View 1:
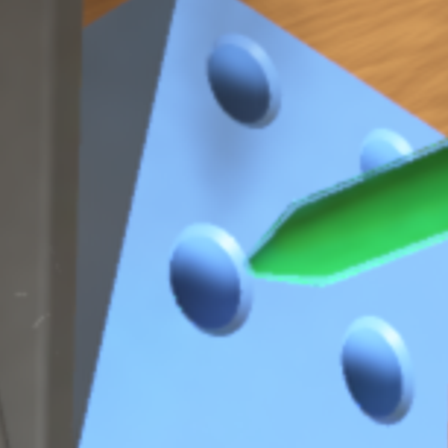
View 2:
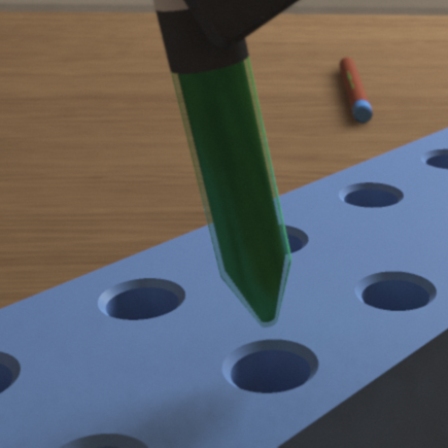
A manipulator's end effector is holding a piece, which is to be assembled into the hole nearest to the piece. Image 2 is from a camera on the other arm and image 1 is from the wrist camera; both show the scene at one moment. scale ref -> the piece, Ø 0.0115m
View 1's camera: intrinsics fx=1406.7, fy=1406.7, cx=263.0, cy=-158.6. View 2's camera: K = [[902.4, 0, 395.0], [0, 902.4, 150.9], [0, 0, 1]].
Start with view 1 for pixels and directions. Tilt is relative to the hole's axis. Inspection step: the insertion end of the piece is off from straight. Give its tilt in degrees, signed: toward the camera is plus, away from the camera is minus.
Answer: 10.5°
